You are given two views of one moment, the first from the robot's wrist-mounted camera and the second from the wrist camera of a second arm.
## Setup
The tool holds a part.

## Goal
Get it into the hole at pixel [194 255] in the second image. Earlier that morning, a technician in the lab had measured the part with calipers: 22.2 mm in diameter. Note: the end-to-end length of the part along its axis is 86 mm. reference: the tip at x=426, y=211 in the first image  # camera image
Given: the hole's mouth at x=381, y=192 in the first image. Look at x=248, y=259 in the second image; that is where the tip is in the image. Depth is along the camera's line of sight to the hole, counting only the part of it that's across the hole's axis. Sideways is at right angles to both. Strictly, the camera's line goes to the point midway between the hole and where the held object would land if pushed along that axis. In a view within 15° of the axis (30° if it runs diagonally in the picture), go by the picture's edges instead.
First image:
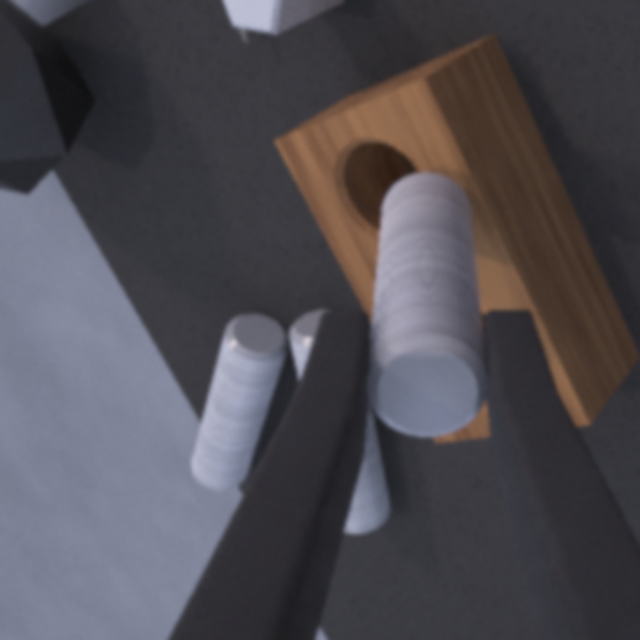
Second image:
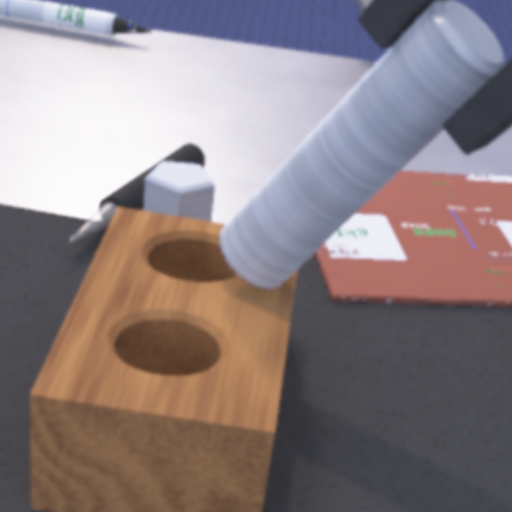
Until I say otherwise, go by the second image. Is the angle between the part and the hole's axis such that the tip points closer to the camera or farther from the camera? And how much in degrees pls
farther, 13°
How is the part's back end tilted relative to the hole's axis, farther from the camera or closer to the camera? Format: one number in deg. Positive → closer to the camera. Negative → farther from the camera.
13
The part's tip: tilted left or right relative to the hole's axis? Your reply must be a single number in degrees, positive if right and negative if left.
-30
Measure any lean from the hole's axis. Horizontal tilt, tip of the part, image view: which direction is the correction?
Right
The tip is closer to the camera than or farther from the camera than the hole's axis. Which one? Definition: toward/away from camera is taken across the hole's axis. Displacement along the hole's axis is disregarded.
closer
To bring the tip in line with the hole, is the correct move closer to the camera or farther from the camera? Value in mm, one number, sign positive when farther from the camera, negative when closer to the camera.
8
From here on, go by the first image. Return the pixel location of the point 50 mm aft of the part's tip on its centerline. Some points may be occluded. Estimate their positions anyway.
x=427, y=302
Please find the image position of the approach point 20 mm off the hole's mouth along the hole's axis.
x=336, y=225
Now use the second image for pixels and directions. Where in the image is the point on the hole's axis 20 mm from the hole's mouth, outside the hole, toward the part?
x=201, y=189
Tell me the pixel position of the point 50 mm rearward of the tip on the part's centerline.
x=369, y=138
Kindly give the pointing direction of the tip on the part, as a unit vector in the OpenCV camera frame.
[-0.59, 0.49, 0.64]
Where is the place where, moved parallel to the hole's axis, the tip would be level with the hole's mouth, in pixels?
x=246, y=275
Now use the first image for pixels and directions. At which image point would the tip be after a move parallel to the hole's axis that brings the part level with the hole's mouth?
x=437, y=203
